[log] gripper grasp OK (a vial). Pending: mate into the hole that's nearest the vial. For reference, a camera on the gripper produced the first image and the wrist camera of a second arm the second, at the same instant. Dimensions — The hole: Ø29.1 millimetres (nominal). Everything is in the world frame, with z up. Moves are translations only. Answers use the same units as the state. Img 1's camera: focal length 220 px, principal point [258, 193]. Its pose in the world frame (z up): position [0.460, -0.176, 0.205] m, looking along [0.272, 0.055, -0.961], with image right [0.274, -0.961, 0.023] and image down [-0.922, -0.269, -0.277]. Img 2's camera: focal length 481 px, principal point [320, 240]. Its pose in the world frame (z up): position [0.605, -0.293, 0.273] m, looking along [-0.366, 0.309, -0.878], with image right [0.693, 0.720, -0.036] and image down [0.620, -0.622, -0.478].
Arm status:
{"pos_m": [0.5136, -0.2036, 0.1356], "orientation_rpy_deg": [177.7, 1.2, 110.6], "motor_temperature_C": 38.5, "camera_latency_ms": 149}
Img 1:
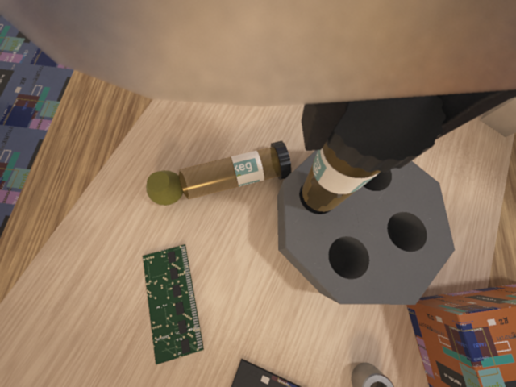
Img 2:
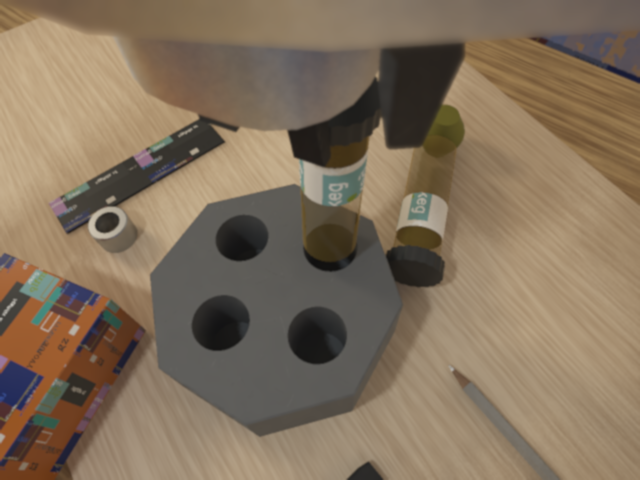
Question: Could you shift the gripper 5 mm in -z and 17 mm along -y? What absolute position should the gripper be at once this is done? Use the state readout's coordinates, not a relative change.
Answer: [0.5136, -0.2206, 0.1306]
